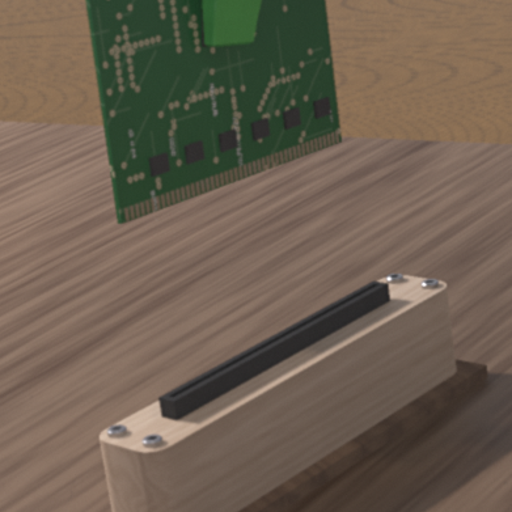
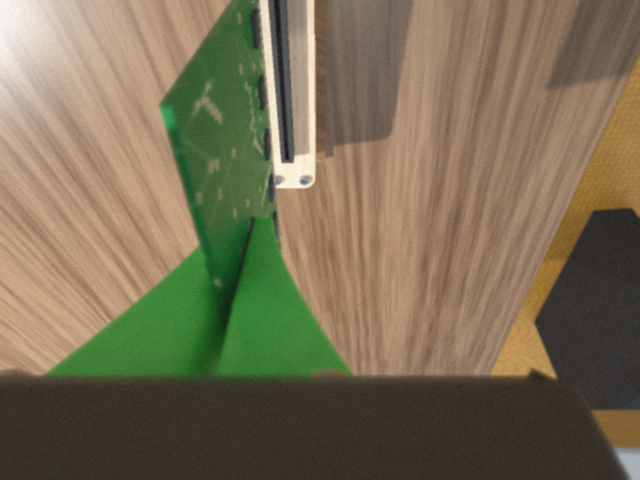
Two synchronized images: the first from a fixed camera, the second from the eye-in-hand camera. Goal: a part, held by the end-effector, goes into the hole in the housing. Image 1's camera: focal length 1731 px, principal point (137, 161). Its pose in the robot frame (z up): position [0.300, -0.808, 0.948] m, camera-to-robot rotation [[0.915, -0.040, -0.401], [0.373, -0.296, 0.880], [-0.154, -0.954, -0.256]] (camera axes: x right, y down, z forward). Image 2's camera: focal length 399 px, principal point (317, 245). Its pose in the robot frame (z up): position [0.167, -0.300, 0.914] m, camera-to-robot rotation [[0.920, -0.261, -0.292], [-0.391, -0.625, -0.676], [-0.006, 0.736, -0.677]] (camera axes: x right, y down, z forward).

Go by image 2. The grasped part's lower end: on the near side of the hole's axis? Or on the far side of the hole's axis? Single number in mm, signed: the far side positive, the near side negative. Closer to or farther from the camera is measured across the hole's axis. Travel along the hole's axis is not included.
9

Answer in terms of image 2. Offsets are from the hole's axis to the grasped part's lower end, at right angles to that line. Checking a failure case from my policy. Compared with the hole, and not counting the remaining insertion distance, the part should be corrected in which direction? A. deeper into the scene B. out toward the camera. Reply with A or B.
B

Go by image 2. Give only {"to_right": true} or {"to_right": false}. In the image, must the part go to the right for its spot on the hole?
{"to_right": false}

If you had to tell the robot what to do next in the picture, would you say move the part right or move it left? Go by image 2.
I'd say move it left.
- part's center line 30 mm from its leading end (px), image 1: (223, 78)
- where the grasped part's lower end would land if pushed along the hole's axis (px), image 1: (261, 347)
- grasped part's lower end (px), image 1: (236, 180)

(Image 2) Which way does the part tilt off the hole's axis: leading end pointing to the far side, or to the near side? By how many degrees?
far side, 2.3°

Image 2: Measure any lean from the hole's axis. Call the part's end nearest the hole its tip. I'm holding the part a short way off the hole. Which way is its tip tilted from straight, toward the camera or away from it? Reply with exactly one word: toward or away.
away
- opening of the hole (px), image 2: (280, 55)

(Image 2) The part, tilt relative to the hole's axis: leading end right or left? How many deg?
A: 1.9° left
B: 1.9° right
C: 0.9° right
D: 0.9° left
B

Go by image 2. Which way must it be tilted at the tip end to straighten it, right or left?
left
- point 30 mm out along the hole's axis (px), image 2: (273, 93)
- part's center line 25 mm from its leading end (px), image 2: (260, 207)
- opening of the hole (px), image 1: (280, 337)
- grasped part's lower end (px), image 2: (271, 155)
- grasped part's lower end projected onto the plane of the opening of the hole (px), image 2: (282, 78)
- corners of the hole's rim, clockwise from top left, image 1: (173, 393), (370, 285), (375, 286), (178, 394)
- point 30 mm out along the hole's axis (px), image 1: (266, 242)
